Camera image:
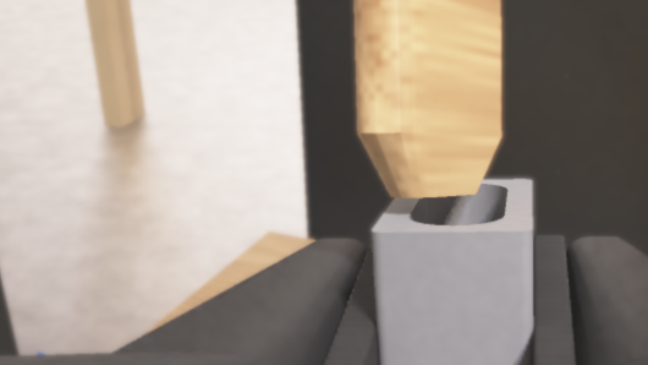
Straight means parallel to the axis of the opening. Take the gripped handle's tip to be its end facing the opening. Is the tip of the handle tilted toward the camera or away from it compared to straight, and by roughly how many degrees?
Toward the camera, 8°

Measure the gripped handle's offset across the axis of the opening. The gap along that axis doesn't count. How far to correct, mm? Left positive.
-2 mm

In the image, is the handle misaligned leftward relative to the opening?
Yes

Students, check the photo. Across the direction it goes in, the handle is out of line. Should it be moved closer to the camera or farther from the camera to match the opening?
Farther
